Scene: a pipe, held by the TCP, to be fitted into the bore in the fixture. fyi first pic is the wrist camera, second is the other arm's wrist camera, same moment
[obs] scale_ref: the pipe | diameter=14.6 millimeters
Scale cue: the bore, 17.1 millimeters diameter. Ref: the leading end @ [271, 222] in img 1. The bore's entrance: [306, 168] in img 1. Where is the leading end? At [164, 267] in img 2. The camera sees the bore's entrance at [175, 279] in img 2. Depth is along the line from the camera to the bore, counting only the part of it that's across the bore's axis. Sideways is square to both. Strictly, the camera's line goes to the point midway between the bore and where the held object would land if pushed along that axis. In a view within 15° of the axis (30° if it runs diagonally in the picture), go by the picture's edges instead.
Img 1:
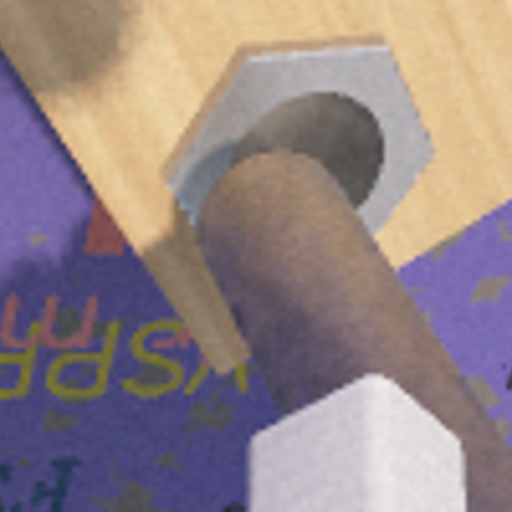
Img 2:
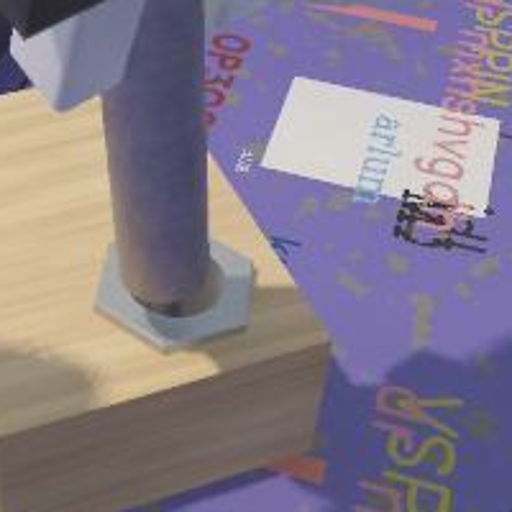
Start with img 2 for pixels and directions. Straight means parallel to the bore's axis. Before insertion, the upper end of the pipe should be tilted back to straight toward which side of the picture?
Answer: Right

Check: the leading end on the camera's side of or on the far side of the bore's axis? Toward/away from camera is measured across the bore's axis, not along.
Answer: Camera's side

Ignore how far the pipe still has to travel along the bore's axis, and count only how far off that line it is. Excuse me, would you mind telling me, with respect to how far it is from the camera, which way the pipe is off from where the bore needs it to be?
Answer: Too near the camera

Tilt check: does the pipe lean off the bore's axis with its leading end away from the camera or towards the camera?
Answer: Away

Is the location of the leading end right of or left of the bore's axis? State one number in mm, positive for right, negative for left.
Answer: -2

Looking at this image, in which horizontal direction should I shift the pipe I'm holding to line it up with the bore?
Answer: To the right.

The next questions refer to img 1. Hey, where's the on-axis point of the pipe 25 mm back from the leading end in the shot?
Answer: [351, 363]

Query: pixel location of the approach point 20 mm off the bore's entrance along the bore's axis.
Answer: [384, 278]

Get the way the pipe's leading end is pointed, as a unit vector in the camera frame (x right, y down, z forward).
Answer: [-0.28, -0.60, 0.75]

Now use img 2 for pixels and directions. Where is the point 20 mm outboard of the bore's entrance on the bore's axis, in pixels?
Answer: [182, 192]

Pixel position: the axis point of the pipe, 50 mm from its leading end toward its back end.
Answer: [148, 20]

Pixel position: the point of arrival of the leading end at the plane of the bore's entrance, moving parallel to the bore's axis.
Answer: [160, 313]

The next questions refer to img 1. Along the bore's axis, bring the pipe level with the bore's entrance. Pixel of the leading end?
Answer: [233, 163]
